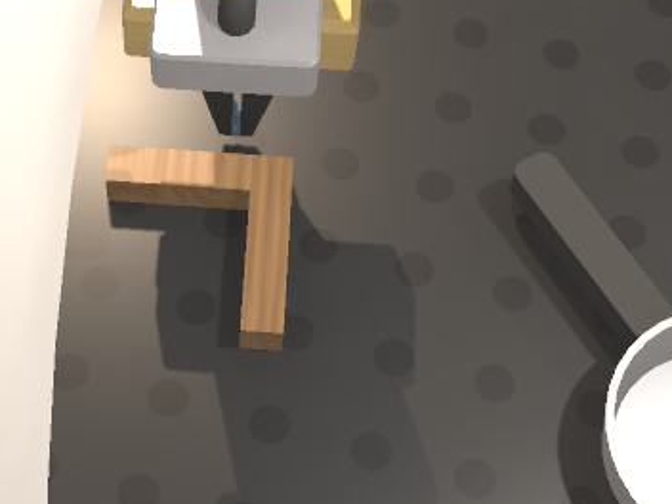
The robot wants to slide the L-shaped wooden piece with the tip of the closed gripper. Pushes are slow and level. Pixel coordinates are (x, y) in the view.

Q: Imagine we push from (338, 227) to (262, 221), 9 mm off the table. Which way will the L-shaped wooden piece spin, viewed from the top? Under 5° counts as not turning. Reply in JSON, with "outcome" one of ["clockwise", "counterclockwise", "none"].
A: {"outcome": "none"}
